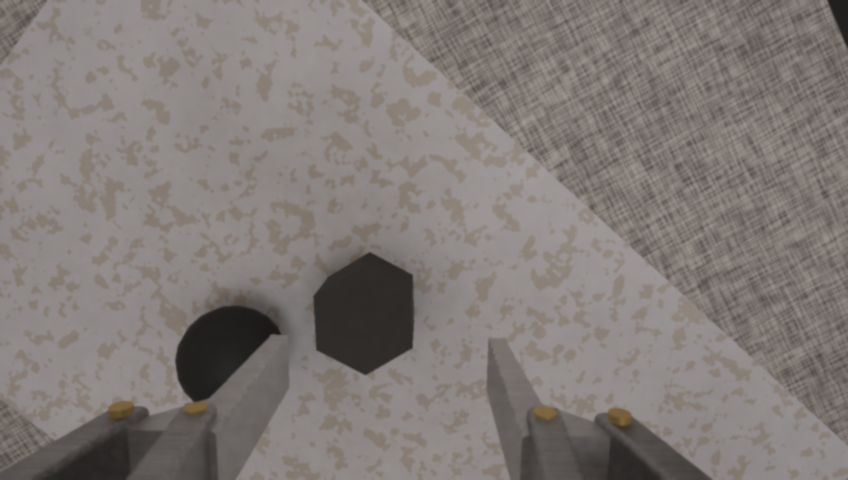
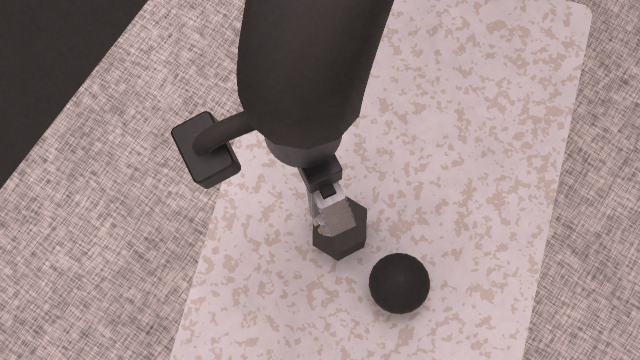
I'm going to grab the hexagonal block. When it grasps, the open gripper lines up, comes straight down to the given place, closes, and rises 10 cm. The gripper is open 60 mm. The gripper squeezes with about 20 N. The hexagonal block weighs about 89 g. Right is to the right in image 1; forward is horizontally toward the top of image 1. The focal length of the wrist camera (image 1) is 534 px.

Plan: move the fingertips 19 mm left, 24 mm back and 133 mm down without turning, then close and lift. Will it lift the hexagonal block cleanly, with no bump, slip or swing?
Yes
